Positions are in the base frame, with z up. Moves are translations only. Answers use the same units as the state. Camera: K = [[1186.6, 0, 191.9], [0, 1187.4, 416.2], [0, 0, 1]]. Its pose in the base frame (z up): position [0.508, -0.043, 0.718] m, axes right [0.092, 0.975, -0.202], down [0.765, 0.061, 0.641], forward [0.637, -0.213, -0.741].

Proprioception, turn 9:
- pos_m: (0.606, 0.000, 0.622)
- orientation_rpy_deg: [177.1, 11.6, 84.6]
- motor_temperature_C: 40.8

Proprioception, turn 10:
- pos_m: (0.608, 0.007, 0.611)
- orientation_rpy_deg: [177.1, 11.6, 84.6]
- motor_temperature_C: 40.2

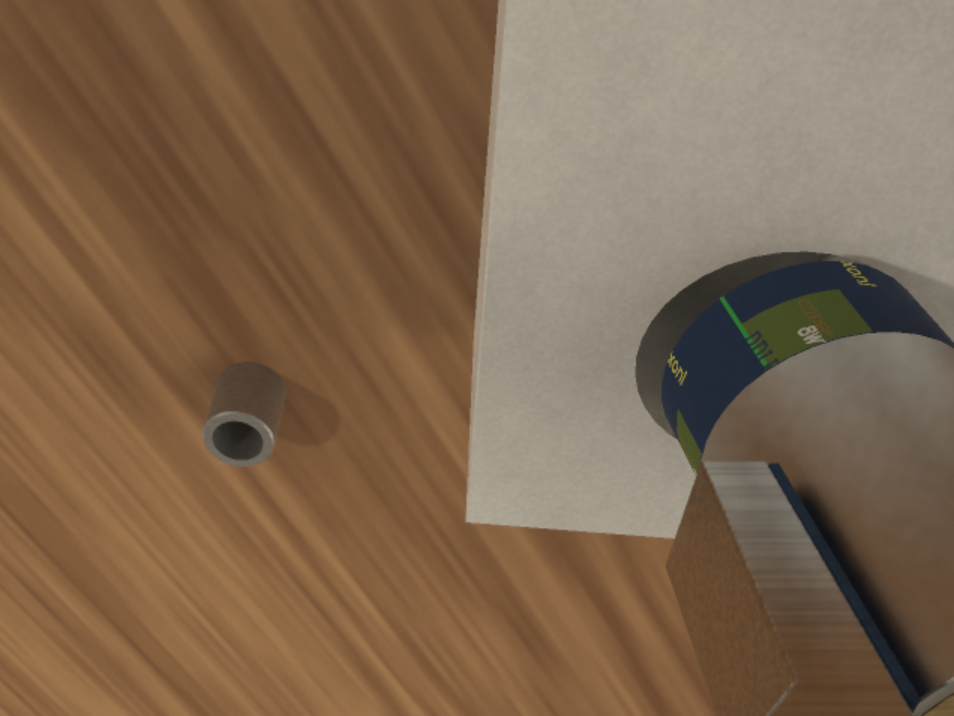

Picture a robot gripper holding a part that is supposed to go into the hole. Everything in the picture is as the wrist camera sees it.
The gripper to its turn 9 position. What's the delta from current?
(-0.002, -0.007, 0.011)
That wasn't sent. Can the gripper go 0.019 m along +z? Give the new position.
(0.608, 0.007, 0.630)
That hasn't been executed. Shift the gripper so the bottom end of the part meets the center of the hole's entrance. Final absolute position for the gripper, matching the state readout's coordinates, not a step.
(0.611, 0.007, 0.606)
